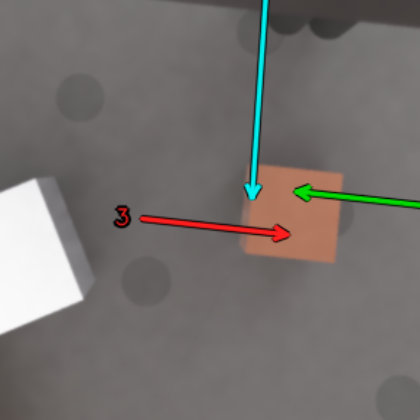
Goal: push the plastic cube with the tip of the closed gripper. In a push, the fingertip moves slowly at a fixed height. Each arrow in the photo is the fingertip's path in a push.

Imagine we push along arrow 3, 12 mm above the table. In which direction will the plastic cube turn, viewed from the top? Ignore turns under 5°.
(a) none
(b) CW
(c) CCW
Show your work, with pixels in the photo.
The push goes from (142, 218) to (286, 234).
In the photo, it goes mostly right.
The center of mass is at (288, 210).
The push's line passes below the center of mass.
Pushing right, below the center of mass, turns it counterclockwise.
Answer: c
